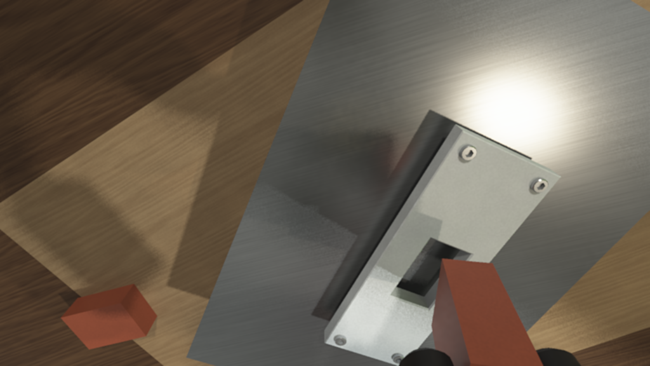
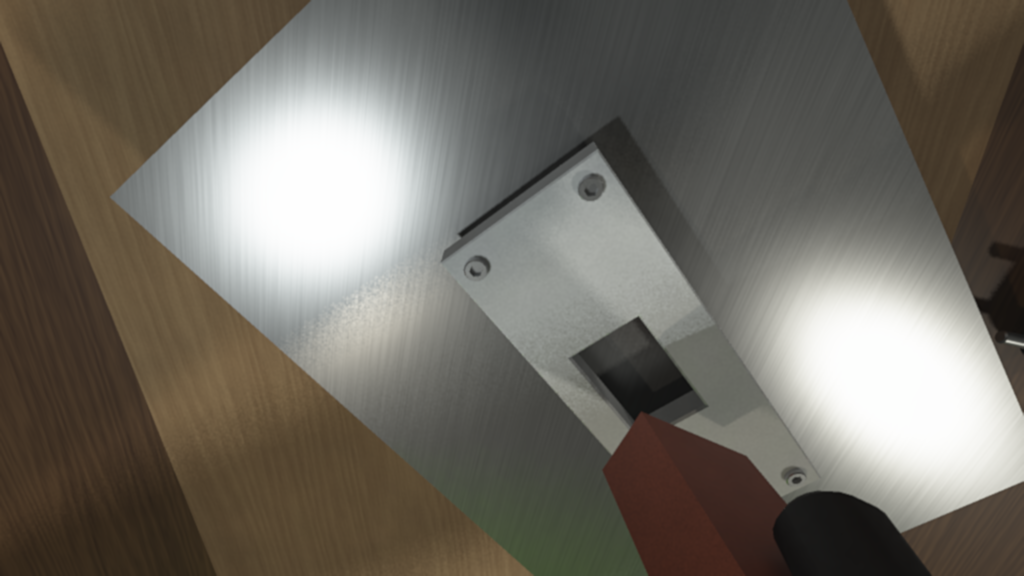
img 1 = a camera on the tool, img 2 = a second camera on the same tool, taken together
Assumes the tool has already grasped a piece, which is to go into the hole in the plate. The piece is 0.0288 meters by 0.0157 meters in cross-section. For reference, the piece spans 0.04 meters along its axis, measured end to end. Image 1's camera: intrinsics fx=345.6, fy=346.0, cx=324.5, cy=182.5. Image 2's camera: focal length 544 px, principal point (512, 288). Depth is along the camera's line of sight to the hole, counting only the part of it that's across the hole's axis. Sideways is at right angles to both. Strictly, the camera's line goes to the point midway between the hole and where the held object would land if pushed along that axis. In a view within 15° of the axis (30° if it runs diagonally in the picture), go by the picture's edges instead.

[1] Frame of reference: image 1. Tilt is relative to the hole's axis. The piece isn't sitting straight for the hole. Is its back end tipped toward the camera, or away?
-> Toward

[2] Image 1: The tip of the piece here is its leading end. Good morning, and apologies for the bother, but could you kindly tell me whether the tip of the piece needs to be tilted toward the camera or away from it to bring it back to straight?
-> Toward

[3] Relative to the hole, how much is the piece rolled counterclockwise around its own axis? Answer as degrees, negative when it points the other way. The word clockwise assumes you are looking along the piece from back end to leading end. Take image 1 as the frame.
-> 24.2

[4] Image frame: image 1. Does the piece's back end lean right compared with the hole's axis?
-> no

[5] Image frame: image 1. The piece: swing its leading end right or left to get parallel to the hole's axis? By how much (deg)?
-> left, 6.1 degrees

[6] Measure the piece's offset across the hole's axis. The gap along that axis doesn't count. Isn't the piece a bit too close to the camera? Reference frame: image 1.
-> Yes

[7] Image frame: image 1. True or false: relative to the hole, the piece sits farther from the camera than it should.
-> False

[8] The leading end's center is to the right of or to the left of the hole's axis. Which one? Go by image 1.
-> right

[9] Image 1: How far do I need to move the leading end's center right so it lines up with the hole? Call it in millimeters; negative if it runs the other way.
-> -7.3
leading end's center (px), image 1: (460, 296)
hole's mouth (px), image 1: (429, 276)
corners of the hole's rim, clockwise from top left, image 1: (430, 238), (471, 255), (428, 309), (390, 296)
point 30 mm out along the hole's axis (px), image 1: (454, 340)
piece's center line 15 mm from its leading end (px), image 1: (470, 329)
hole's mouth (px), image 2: (640, 382)
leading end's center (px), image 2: (675, 462)
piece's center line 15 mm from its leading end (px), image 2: (708, 513)
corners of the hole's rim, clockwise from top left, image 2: (571, 358), (639, 317), (705, 405), (640, 440)
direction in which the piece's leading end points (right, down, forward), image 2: [-0.14, -0.35, 0.93]
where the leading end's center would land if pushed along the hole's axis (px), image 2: (655, 407)
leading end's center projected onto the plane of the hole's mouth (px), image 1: (443, 261)

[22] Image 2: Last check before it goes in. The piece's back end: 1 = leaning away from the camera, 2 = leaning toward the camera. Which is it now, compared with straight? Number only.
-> 2

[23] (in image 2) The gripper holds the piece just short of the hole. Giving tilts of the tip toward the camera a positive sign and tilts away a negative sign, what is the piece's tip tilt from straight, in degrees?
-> -2.4°
